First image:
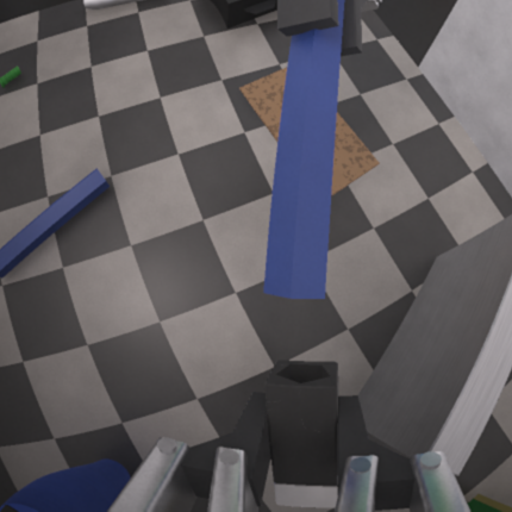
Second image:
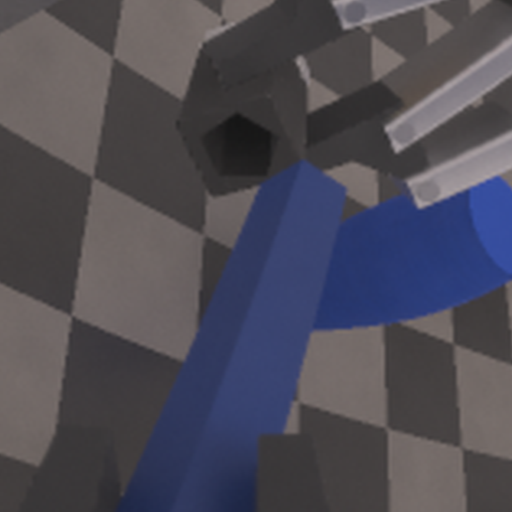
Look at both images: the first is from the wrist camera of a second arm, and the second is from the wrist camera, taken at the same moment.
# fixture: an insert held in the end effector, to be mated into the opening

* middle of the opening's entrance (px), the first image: [303, 372]
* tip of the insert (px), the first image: [295, 295]
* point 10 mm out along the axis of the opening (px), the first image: [302, 340]
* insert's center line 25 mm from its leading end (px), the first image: [302, 191]
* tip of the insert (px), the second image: [304, 198]
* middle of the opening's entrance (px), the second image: [240, 148]
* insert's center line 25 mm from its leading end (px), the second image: [276, 282]
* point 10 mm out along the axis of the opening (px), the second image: [235, 174]
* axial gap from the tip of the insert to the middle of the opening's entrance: 25.7 mm
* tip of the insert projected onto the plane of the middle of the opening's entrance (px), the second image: [308, 127]
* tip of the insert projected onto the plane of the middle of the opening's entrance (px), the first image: [298, 392]

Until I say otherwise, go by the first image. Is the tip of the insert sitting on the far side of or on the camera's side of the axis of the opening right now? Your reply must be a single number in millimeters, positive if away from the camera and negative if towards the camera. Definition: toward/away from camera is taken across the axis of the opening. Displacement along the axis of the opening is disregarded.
-13.2

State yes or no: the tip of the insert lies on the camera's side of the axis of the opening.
yes

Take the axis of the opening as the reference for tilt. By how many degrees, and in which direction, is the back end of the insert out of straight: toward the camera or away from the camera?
6°, away from the camera

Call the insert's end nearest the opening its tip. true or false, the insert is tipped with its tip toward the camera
true

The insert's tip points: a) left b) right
a

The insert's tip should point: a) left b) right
b
